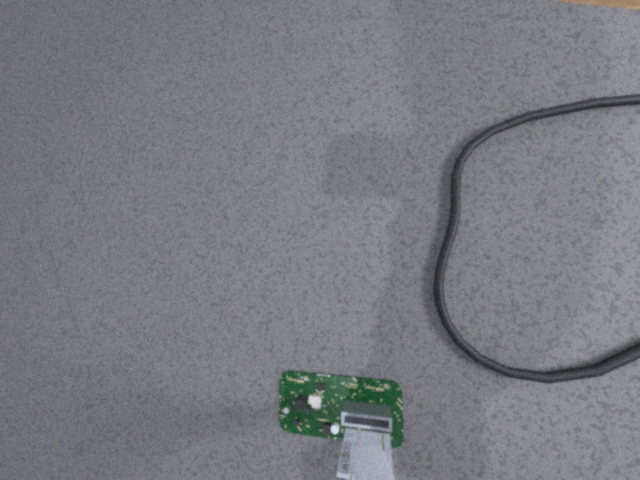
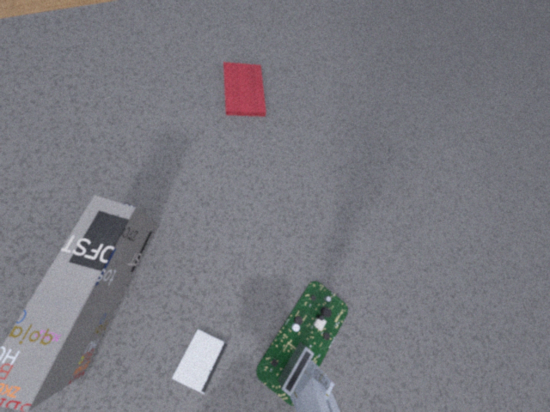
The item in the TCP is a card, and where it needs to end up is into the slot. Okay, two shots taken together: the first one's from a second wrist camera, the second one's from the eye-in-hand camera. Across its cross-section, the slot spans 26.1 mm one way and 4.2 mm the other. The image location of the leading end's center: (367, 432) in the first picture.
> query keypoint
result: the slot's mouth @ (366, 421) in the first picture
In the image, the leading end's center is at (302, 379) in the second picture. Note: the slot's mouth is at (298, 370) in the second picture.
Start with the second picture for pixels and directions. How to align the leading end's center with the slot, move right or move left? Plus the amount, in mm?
Right, 1 mm
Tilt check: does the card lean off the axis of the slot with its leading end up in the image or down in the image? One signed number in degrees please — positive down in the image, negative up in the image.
0
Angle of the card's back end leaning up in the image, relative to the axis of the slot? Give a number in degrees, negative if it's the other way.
0
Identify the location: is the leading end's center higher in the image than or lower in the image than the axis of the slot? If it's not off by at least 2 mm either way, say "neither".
neither
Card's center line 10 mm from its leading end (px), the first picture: (366, 445)
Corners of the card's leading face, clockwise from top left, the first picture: (345, 427), (389, 433), (390, 438), (345, 431)
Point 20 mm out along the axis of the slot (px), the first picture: (364, 444)
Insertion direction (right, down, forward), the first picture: [0.21, 0.11, 0.97]
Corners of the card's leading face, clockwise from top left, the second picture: (310, 359), (313, 361), (292, 399), (290, 397)
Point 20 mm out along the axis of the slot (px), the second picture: (307, 384)
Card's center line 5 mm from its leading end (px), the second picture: (304, 382)
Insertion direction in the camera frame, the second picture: [-0.18, 0.30, 0.94]
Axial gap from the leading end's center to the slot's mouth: 10 mm
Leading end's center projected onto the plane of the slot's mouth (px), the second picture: (297, 372)
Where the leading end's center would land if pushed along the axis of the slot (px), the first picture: (367, 421)
